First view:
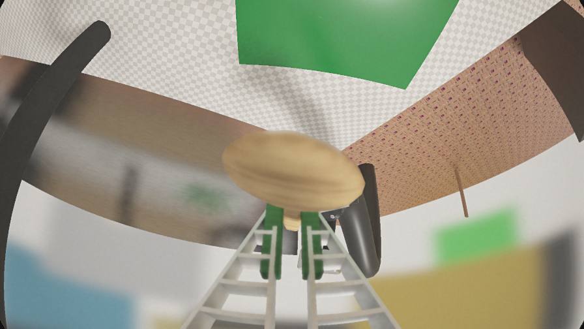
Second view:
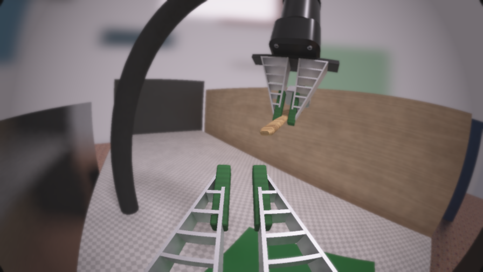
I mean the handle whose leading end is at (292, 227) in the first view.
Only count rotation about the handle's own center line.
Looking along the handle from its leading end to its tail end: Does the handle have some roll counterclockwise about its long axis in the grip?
yes
